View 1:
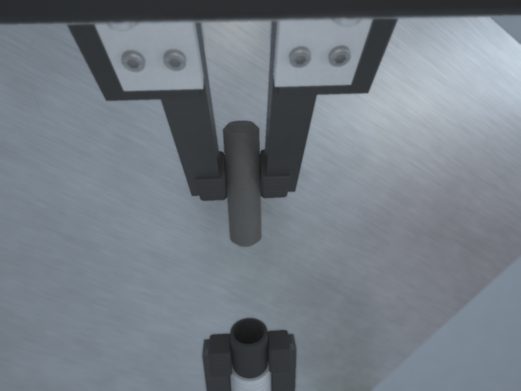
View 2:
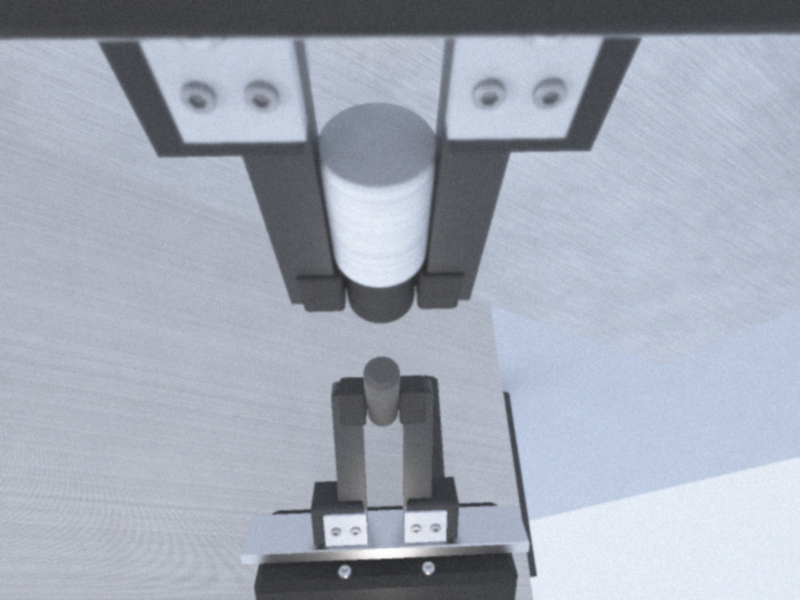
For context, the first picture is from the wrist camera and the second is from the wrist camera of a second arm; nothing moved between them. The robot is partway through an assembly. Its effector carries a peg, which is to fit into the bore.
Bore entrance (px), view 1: (248,331)
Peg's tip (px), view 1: (245,240)
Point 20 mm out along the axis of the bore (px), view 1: (247,296)
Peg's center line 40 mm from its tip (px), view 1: (241,141)
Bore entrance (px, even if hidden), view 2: (381,293)
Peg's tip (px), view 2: (381,371)
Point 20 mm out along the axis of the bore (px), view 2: (381,328)
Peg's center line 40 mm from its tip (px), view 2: (382,408)
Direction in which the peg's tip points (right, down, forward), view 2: [0.02, -0.49, -0.87]
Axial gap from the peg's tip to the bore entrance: 49 mm
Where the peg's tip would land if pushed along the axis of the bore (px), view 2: (379,298)
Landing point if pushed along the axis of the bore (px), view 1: (249,333)
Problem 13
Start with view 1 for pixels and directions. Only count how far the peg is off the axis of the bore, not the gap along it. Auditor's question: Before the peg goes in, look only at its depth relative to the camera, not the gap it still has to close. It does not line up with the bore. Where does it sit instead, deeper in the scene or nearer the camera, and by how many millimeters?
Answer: Nearer the camera, 1 mm
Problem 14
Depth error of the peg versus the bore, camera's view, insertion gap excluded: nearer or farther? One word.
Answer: nearer
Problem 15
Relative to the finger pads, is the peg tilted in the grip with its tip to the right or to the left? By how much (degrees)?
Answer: 0 degrees
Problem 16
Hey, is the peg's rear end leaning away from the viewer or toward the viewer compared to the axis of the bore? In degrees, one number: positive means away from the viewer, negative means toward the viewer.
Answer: 0
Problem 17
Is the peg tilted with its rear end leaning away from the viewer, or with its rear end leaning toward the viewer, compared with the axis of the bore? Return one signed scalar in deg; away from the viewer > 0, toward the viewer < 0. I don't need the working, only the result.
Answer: 0
